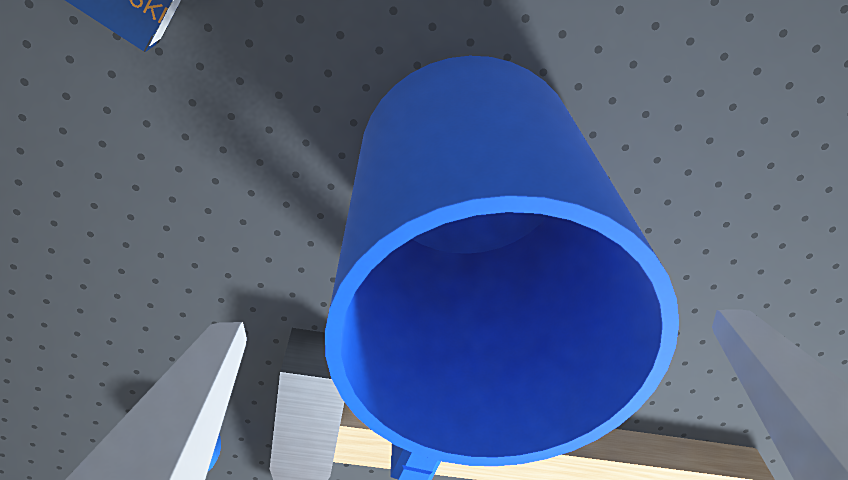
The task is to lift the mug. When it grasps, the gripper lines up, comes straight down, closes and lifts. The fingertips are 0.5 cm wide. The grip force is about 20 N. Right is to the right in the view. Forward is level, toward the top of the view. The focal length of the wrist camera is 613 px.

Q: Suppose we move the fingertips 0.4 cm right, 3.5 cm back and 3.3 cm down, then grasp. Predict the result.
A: It's held firmly, and lifts cleanly.
